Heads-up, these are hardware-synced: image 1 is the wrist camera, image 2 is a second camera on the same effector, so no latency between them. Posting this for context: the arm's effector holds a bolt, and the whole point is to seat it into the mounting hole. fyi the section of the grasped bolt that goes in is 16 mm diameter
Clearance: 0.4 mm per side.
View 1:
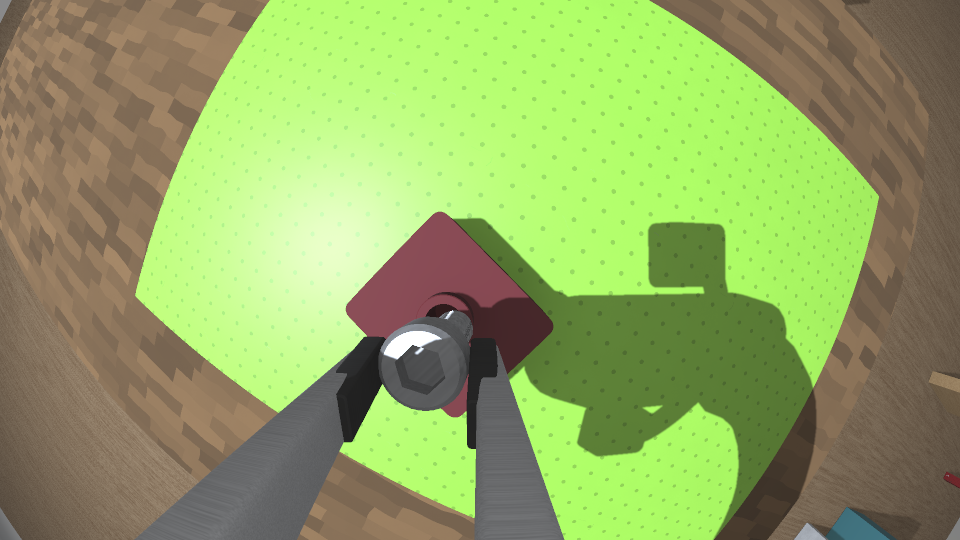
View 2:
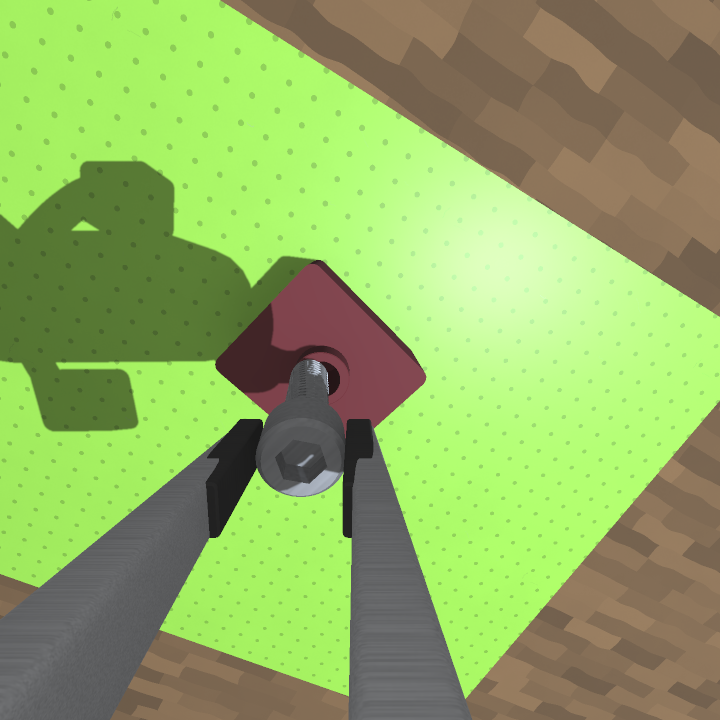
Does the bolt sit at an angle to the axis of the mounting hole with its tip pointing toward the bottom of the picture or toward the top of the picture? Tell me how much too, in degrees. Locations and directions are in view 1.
1° down

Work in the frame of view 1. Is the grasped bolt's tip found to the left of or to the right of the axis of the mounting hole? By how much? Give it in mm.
4.8 mm right

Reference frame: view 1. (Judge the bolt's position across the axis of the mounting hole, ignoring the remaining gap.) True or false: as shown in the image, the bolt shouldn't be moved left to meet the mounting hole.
False

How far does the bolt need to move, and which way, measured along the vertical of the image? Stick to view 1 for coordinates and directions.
1.9 mm toward the top

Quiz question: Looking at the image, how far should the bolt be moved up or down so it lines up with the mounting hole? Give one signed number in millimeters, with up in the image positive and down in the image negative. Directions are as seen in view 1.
+1.9 mm

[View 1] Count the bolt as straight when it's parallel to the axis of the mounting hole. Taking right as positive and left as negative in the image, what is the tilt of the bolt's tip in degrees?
3°

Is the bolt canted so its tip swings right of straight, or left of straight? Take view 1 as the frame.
Right
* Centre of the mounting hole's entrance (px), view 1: (443, 323)
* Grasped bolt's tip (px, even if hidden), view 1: (454, 328)
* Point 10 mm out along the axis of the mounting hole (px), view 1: (440, 327)
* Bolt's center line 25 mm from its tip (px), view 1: (445, 340)
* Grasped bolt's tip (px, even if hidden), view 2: (309, 376)
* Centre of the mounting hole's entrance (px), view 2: (320, 379)
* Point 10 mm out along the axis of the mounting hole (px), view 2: (319, 388)
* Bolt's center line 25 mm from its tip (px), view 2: (307, 400)
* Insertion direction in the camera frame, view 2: [-0.03, -0.28, 0.96]
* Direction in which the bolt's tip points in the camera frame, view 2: [-0.08, -0.30, 0.95]
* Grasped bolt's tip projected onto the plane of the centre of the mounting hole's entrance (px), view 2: (309, 375)
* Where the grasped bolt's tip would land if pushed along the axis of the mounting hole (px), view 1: (455, 327)
